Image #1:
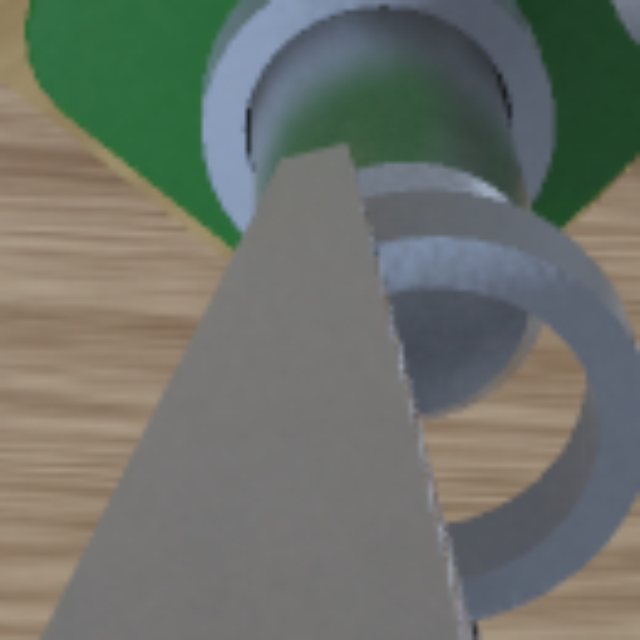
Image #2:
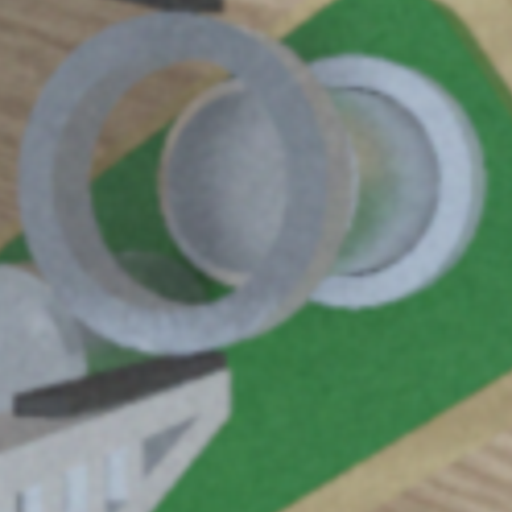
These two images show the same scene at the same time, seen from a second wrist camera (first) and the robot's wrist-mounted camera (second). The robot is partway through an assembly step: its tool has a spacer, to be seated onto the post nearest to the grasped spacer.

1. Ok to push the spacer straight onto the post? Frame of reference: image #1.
Yes. It's lined up and straight, so push it straight on.
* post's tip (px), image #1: (403, 306)
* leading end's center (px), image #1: (419, 387)
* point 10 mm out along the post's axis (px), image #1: (411, 362)
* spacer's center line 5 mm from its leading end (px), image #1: (423, 418)
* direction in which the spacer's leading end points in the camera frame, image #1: [0.01, -0.40, 0.91]
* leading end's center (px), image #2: (198, 182)
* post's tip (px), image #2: (250, 181)
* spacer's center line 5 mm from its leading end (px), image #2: (179, 183)
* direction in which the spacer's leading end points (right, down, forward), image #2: [0.39, -0.01, 0.92]
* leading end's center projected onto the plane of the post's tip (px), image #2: (247, 182)
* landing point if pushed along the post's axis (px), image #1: (407, 304)
